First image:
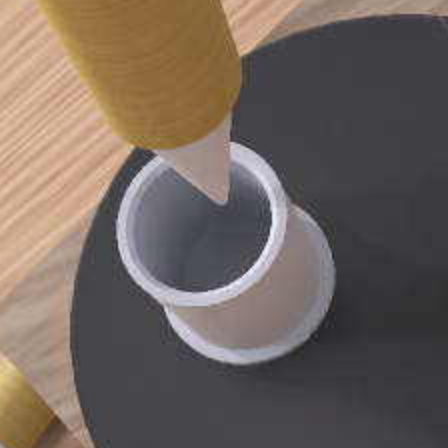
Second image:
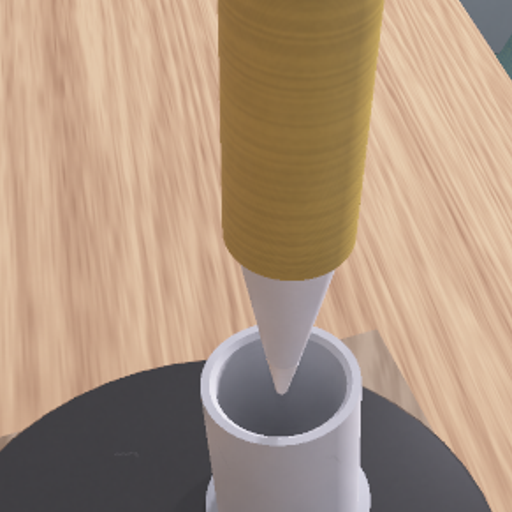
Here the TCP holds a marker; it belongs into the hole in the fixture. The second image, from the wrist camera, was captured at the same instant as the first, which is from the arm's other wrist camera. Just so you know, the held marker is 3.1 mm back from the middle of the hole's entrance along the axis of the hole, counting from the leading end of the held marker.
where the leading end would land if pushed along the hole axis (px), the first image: (226, 206)
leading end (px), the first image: (222, 199)
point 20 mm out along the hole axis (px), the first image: (162, 175)
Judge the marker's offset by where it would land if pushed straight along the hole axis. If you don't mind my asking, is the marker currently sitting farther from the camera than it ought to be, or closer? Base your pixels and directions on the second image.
closer
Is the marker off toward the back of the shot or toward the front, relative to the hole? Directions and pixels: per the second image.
Toward the front
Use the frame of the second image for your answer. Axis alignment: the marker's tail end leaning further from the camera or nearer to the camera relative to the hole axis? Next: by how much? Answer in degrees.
nearer, 4°
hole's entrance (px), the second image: (281, 380)
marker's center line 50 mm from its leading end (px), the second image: (294, 122)
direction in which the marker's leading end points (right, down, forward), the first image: [0.33, 0.24, 0.91]
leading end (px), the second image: (281, 389)
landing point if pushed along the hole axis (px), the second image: (282, 403)
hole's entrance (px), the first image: (199, 222)
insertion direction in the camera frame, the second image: [0.00, 0.66, 0.75]
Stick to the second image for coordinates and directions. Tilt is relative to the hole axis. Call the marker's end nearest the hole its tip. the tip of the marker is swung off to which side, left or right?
left
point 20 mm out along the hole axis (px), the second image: (275, 286)
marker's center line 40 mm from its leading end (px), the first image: (155, 52)
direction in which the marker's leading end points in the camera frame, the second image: [-0.07, 0.60, 0.79]
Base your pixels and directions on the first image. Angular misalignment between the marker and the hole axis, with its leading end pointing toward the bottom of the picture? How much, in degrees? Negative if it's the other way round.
5
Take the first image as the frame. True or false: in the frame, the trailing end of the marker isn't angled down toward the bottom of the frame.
True
